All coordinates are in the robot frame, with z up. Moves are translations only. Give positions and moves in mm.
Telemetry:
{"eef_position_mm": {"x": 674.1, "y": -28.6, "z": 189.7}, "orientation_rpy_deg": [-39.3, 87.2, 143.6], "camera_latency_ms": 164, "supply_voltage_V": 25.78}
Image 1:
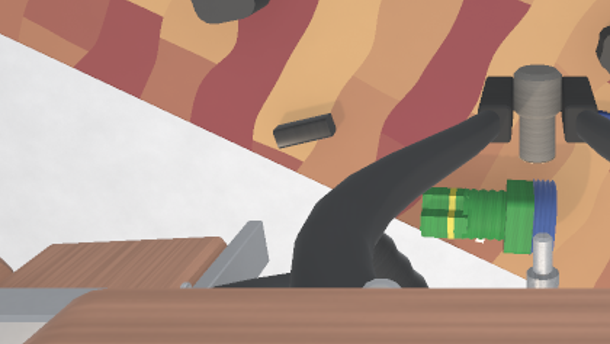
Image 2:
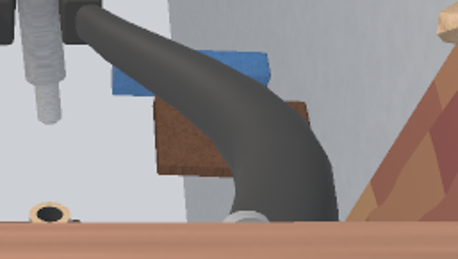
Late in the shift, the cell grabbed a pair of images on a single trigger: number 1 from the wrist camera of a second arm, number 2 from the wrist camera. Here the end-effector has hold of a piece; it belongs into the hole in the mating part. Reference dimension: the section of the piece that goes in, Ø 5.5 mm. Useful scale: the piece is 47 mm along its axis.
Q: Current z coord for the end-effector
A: 189.7 mm

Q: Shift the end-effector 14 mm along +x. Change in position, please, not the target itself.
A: {"x": 14.0, "y": 0.0, "z": 0.0}

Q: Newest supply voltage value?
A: 25.78 V
